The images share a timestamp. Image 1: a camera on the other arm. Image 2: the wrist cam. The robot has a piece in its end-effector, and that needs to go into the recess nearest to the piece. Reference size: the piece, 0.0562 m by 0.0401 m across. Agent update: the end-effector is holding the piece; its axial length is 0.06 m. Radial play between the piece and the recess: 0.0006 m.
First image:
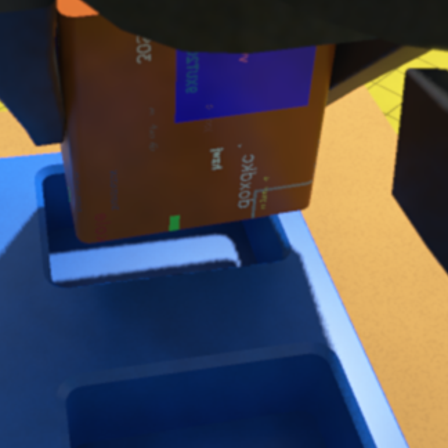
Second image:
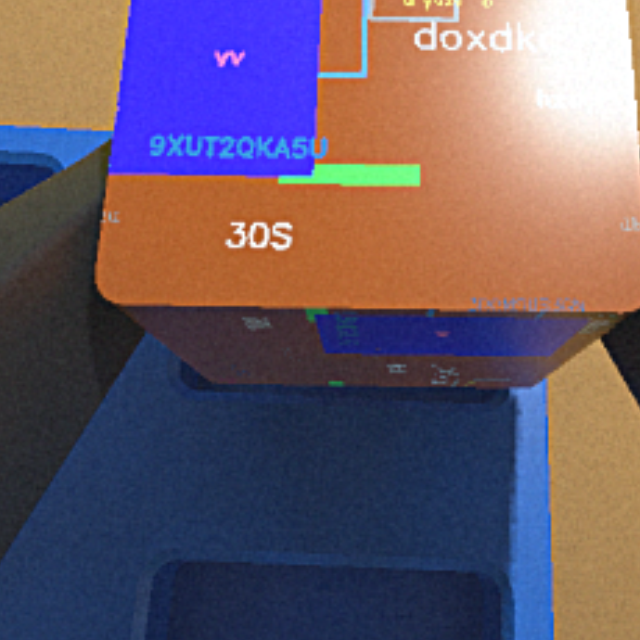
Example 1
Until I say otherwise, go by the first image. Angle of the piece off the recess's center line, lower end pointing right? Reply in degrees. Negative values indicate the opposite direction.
+1.1
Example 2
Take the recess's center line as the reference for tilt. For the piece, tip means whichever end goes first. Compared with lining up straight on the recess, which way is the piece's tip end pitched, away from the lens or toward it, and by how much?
Away from the lens, 2.3°
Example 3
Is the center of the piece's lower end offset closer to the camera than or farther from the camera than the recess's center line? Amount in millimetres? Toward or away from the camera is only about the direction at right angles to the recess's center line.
0.3 mm farther
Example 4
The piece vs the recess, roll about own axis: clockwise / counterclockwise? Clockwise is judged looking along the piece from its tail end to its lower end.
Counterclockwise
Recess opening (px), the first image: (157, 210)
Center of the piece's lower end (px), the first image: (179, 168)
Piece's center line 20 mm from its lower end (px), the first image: (181, 105)
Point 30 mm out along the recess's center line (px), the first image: (160, 118)
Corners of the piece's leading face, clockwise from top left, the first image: (57, 132), (262, 105), (314, 208), (78, 245)
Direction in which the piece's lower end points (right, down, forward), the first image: [-0.01, 0.79, 0.62]
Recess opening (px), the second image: (345, 281)
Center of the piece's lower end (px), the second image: (375, 265)
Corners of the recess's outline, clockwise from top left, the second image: (202, 170), (499, 186), (501, 403), (174, 388)
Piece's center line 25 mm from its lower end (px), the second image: (375, 221)
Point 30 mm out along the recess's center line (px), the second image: (345, 229)
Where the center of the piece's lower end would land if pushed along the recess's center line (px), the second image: (372, 287)
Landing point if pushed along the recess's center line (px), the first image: (177, 210)
